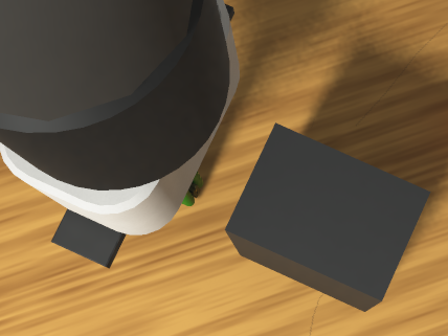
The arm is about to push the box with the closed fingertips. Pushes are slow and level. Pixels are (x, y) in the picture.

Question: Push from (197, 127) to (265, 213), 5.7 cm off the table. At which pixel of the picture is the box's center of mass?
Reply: (324, 227)

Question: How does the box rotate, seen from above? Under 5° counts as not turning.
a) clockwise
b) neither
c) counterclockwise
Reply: c
